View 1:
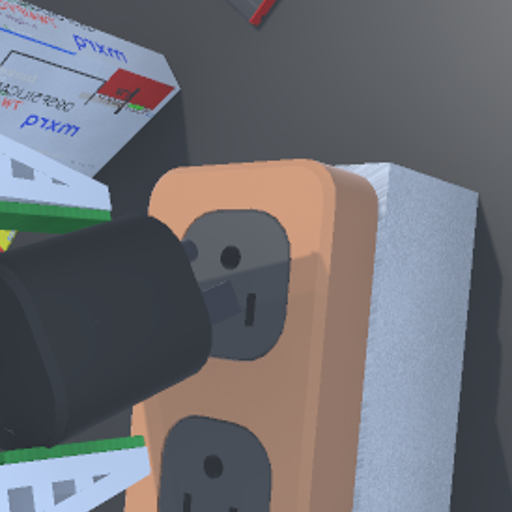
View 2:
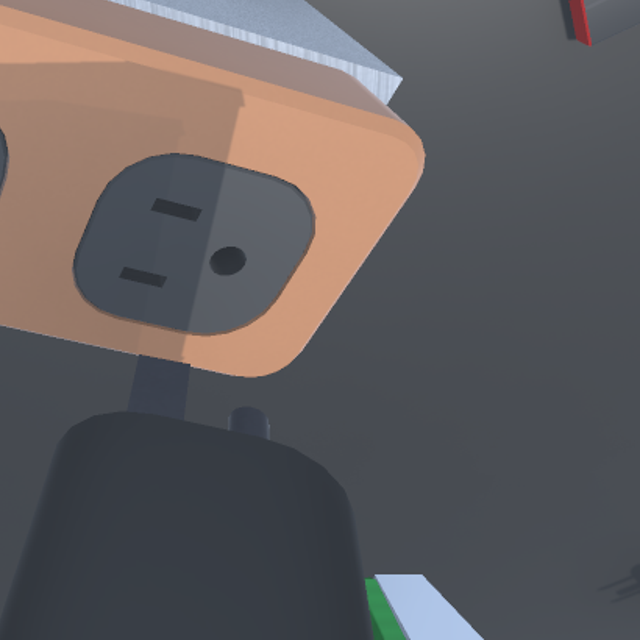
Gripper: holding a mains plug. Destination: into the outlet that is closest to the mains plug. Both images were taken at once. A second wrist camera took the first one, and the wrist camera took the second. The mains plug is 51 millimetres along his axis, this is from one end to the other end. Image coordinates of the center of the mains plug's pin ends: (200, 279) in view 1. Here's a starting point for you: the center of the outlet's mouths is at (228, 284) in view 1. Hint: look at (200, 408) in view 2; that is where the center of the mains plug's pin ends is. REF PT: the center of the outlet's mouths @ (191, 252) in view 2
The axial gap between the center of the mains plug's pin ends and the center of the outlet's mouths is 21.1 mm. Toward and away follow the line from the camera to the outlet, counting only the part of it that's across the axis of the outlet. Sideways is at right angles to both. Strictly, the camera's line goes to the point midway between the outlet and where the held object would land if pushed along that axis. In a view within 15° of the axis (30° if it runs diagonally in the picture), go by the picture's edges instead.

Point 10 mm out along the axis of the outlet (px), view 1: (199, 281)
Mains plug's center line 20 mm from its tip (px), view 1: (130, 306)
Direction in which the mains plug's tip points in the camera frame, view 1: [0.71, -0.27, 0.65]
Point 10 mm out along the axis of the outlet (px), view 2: (208, 297)
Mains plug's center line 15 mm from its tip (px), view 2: (191, 507)
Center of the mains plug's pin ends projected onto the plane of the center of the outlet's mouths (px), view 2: (168, 298)
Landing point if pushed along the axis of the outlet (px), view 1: (263, 285)
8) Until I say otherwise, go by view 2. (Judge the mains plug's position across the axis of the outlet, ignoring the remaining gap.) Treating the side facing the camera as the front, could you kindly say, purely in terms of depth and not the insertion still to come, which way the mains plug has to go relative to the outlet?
Toward the front
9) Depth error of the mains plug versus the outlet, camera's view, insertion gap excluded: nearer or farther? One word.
farther
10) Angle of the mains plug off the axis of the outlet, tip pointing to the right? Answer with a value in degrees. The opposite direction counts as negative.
+15
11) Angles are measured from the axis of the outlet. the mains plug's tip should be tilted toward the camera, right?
yes
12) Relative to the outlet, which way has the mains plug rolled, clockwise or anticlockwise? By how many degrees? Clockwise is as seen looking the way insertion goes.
17° anticlockwise
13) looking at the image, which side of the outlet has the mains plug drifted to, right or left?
left
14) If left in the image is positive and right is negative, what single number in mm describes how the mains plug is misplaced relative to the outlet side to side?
+5.4 mm
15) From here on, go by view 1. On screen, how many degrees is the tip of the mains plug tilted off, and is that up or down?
18°, up
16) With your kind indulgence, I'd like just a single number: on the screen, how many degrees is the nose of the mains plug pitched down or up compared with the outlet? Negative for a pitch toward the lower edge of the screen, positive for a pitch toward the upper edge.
+18°
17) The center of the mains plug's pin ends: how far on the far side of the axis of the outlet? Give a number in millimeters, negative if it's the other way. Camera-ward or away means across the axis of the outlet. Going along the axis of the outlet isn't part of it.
-9.2
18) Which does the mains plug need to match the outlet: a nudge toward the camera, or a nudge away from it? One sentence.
It needs a nudge away from the camera.
